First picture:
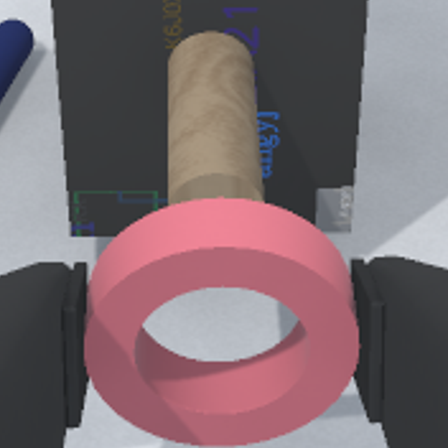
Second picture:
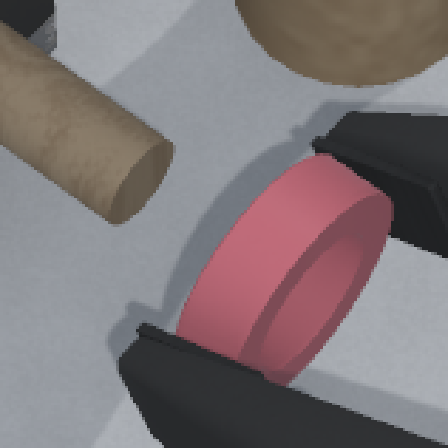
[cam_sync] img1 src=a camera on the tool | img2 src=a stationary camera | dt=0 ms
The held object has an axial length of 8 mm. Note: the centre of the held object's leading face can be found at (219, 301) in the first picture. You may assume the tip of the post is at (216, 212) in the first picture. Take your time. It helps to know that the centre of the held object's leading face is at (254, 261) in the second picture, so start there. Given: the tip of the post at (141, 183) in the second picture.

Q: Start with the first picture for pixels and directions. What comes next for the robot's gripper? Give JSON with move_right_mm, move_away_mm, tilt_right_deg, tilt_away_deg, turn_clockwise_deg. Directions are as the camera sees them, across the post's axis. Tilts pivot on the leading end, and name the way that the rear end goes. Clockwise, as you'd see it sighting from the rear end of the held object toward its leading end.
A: {"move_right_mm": 0.0, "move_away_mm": 0.5, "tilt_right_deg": 0, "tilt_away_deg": 0, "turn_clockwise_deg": 0}
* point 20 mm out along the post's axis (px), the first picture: (220, 324)
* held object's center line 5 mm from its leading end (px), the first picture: (220, 331)
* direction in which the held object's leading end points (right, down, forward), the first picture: [-0.01, -0.66, 0.75]
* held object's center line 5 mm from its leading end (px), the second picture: (288, 286)
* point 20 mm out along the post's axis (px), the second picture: (277, 280)
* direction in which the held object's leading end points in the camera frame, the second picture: [-0.78, -0.54, 0.31]
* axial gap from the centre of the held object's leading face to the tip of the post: 16.6 mm
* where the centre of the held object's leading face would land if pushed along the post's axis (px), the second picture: (141, 181)
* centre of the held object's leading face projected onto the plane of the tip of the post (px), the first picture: (216, 209)
